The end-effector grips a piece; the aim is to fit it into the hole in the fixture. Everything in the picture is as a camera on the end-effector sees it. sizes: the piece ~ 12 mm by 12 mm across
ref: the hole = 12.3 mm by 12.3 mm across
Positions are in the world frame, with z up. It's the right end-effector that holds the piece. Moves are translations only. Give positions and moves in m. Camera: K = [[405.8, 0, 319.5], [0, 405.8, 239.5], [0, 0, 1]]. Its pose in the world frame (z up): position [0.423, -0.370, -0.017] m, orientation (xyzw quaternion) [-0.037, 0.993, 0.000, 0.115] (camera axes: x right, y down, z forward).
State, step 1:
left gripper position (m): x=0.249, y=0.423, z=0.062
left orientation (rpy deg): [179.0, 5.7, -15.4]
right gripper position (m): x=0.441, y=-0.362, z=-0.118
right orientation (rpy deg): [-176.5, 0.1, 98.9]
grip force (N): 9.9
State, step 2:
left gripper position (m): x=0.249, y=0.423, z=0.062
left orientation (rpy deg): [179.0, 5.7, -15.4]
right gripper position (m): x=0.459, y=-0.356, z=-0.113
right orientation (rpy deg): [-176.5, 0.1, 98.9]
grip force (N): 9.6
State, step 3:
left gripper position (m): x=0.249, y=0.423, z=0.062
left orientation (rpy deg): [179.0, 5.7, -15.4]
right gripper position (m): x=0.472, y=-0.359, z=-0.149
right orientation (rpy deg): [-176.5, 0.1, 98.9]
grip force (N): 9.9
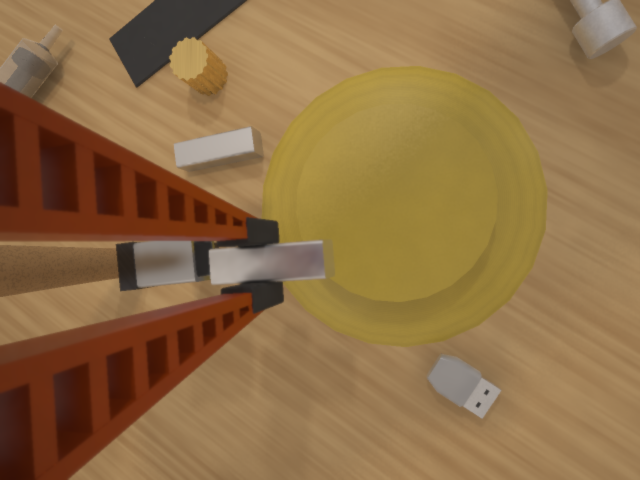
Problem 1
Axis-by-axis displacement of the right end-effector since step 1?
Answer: x=0.031, y=0.003, z=-0.031
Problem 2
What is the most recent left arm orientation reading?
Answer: [179.0, 5.7, -15.4]
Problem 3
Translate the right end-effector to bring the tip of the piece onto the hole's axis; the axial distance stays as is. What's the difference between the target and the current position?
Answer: x=0.001, y=-0.003, z=0.001
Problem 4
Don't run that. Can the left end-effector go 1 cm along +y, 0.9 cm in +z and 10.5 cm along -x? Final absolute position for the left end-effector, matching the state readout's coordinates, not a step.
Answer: x=0.144, y=0.433, z=0.071
